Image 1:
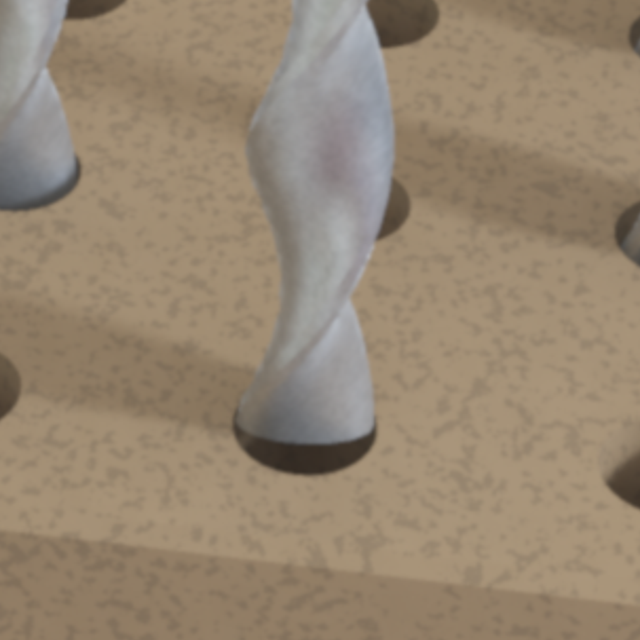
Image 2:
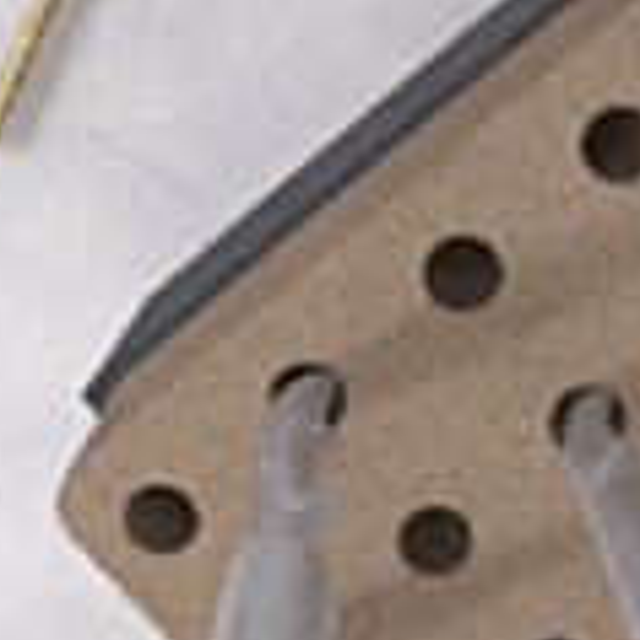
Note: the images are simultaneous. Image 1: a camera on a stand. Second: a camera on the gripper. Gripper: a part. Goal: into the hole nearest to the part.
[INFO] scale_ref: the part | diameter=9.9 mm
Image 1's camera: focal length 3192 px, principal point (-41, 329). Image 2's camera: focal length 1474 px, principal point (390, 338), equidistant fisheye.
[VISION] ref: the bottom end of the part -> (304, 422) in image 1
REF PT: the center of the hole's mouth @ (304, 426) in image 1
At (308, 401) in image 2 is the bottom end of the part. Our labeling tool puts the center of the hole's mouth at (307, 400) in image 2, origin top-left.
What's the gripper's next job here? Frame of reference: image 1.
It's lined up and straight, so guide it straight in.
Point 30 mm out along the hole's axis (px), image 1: (322, 90)
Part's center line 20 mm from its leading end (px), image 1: (316, 206)
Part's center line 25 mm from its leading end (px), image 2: (299, 461)
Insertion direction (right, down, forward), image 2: [-0.02, -0.24, 0.97]
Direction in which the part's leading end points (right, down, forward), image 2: [-0.01, -0.23, 0.97]
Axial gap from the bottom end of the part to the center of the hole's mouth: 0.02 cm
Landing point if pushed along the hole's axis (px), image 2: (308, 401)
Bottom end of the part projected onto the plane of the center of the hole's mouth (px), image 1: (304, 424)
